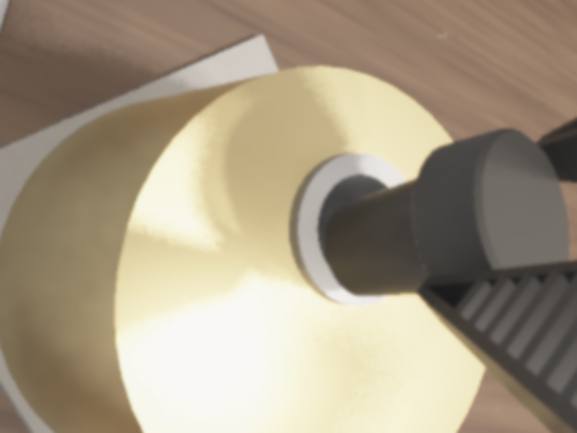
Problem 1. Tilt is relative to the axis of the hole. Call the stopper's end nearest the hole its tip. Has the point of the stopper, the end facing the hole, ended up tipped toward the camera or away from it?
Toward the camera
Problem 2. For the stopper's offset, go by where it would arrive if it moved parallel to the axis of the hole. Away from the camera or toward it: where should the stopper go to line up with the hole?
Away from it
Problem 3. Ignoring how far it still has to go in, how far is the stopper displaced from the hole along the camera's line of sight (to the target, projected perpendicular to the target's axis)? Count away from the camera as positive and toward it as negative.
-6 mm
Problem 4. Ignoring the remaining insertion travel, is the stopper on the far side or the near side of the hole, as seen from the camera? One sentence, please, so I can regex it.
It is on the near side.
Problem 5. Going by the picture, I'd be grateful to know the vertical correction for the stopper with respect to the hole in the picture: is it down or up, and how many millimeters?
Up, 4 mm
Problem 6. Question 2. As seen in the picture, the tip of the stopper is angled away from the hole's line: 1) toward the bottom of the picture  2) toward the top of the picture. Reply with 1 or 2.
1
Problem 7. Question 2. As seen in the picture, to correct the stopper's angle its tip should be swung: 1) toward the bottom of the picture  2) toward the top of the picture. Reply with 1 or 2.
2
